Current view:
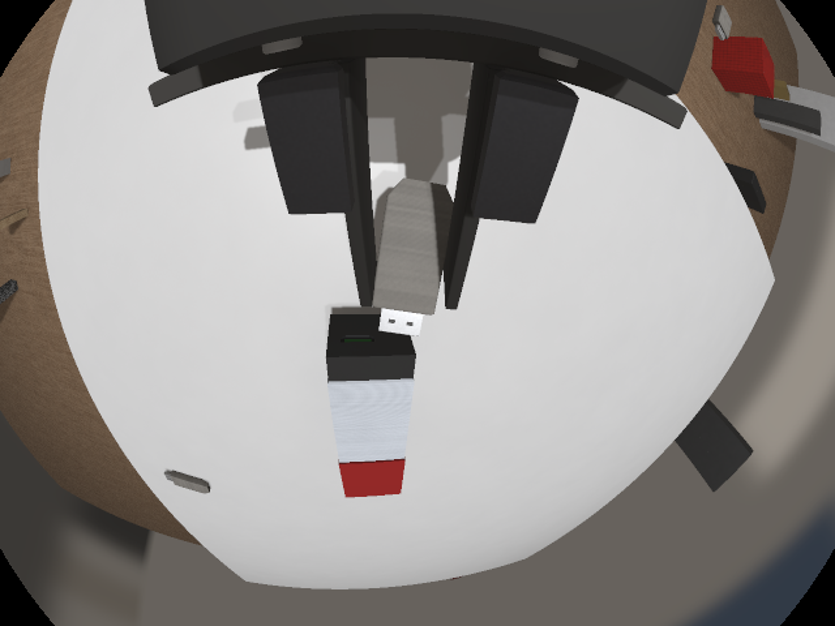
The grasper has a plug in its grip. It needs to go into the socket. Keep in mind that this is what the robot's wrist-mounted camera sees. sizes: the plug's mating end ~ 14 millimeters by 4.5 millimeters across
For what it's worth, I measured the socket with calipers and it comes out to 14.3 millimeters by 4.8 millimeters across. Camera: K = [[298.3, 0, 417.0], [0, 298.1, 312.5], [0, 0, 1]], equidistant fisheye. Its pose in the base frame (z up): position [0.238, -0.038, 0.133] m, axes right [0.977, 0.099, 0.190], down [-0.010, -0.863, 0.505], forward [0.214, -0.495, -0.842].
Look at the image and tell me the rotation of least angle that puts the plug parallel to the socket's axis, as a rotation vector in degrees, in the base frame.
[8, 0, 6]
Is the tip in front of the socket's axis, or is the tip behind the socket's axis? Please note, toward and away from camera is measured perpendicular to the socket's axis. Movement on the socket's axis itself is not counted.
in front
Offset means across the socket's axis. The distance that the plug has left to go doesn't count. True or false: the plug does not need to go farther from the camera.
False
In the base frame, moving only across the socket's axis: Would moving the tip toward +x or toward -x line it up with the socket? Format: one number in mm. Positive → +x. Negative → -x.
-14.3
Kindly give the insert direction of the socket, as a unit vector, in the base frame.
[0.00, -1.00, 0.00]
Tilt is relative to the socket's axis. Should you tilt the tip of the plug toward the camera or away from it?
away
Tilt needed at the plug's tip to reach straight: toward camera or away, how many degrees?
Away, 9°
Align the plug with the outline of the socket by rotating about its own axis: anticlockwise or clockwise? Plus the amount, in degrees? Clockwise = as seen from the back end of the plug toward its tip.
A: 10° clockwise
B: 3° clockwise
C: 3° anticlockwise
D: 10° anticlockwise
D
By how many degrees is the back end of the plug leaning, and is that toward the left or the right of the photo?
5°, toward the right.
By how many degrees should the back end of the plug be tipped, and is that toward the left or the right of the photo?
5°, toward the left.
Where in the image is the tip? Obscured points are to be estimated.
(399, 331)
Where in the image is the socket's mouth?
(357, 338)
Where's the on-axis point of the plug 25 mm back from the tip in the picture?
(410, 261)
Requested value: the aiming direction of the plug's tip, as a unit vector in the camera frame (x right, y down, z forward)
[-0.17, 0.92, 0.34]
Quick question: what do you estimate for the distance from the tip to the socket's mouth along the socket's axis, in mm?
14.2
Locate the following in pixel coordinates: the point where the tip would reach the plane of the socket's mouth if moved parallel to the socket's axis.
(396, 362)
